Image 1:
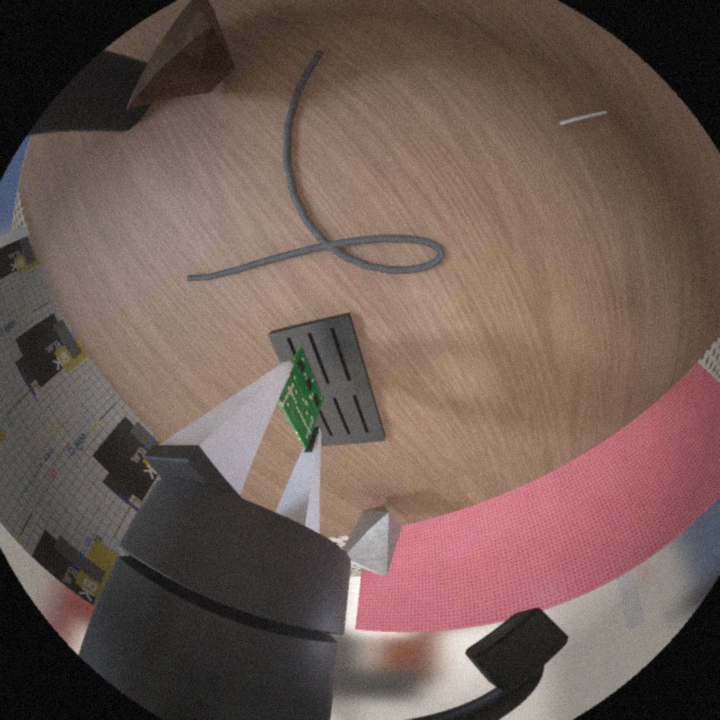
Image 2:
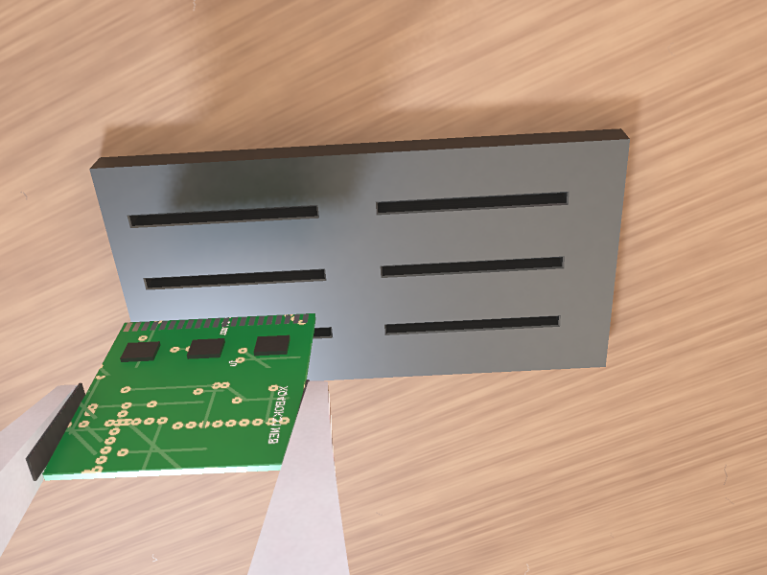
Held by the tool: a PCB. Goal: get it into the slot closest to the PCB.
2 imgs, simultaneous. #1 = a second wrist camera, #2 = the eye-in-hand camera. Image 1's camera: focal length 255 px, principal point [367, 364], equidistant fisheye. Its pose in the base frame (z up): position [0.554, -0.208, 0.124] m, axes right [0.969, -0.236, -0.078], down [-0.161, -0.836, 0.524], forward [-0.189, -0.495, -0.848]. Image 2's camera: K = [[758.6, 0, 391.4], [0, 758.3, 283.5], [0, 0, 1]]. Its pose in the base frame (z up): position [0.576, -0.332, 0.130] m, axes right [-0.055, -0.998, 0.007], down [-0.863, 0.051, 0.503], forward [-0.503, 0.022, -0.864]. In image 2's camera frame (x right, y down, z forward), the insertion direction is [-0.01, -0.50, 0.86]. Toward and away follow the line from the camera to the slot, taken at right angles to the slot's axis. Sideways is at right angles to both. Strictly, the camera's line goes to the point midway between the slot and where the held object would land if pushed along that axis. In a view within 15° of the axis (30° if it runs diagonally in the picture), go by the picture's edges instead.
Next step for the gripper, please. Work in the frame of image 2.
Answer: It's lined up and straight, so slide it straight in.
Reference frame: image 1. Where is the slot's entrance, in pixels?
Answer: [319, 359]
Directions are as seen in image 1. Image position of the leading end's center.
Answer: [312, 373]
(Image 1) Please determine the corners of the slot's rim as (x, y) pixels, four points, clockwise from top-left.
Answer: [307, 333], [310, 332], [330, 383], [326, 384]
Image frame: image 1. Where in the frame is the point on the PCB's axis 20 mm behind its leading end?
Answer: [304, 391]
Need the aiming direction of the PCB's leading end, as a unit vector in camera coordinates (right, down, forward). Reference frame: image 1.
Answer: [0.08, -0.52, 0.85]
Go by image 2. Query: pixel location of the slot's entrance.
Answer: [234, 279]
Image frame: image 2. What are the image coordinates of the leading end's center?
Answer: [220, 320]
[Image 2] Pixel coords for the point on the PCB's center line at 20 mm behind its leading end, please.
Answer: [201, 374]
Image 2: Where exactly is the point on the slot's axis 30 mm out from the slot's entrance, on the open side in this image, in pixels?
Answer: [210, 349]
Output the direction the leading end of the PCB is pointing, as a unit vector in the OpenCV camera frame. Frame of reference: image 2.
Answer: [0.00, -0.51, 0.86]
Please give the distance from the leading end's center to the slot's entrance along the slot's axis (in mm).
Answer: 18.6
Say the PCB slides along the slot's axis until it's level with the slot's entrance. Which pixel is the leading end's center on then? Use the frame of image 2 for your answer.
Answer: [234, 279]
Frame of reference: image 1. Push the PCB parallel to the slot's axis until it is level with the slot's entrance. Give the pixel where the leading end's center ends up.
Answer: [319, 359]
